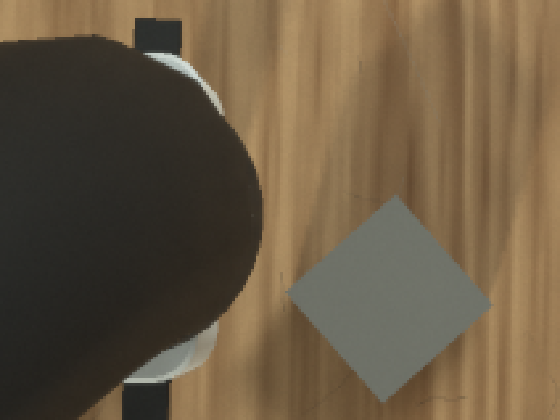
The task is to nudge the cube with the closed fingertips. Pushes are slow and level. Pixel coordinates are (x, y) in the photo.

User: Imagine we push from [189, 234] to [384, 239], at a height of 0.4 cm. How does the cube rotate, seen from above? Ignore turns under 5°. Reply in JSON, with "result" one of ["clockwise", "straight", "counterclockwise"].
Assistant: {"result": "clockwise"}
